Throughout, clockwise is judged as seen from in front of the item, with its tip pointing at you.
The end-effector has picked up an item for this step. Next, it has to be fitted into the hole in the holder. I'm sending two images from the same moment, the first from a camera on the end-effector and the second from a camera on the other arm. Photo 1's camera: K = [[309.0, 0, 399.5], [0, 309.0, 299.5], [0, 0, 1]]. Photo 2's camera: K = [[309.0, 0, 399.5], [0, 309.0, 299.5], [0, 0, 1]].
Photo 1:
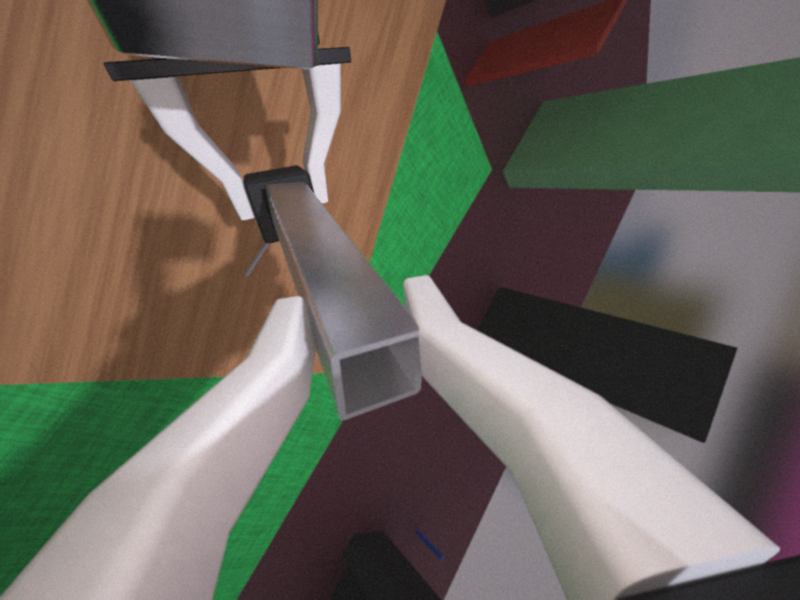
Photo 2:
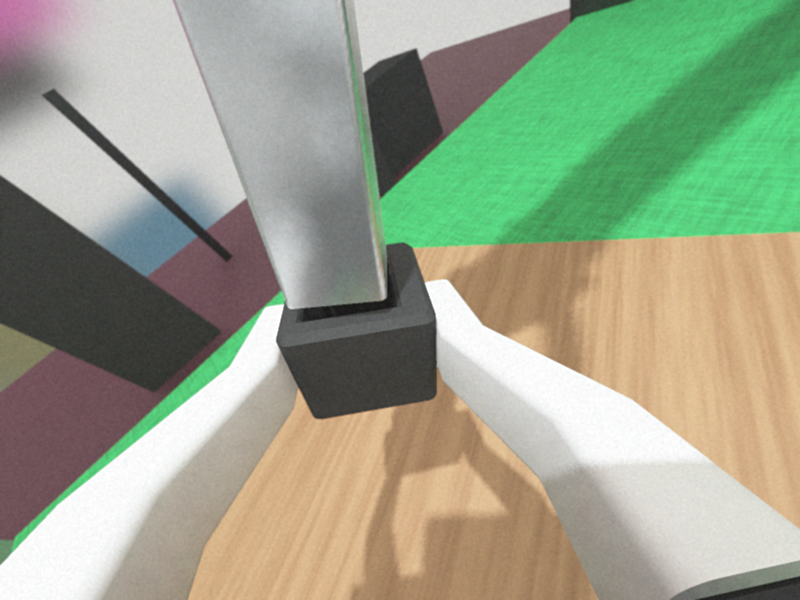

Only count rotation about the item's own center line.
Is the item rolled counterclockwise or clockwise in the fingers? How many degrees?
Counterclockwise, 7°
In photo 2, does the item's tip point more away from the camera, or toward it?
Away
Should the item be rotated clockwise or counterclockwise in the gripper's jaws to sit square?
Clockwise
